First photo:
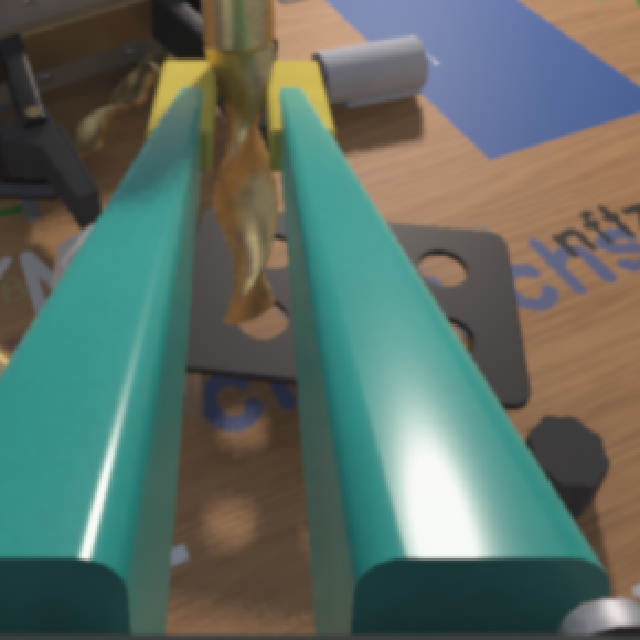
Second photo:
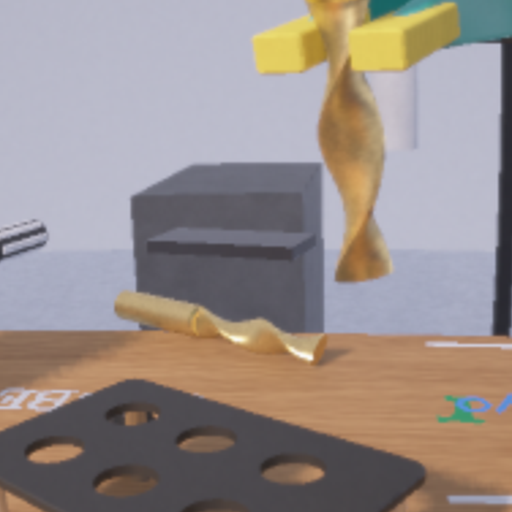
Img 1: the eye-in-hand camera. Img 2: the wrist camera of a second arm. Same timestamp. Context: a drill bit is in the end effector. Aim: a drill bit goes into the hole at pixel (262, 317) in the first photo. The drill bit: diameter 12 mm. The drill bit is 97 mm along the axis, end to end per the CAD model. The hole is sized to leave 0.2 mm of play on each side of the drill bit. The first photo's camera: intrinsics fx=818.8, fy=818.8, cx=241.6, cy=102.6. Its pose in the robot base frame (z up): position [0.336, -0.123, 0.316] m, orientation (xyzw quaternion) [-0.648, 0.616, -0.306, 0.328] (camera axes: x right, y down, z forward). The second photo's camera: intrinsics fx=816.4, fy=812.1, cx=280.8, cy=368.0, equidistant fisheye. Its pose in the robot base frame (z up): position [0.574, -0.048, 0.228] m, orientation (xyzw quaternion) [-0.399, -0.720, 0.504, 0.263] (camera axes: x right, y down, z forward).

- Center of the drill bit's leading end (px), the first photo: (249, 310)
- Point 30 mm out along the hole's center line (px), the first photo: (263, 227)
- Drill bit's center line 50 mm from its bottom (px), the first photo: (240, 64)
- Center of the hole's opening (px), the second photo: (293, 468)
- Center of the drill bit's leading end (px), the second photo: (364, 274)
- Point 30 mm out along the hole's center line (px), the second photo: (289, 311)
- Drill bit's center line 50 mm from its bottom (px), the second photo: (338, 16)
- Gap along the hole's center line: 31.6 mm
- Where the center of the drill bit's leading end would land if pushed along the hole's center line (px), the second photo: (362, 423)
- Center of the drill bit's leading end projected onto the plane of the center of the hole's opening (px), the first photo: (249, 405)
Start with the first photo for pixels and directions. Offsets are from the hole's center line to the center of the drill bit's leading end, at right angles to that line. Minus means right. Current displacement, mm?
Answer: 2.8 mm
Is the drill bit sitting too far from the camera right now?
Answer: No
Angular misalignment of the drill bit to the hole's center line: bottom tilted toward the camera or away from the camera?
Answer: Toward
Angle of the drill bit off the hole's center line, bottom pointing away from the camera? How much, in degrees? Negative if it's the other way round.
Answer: -15
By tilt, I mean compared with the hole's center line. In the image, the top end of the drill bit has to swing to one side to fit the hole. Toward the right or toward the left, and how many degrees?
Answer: Toward the right, 2°
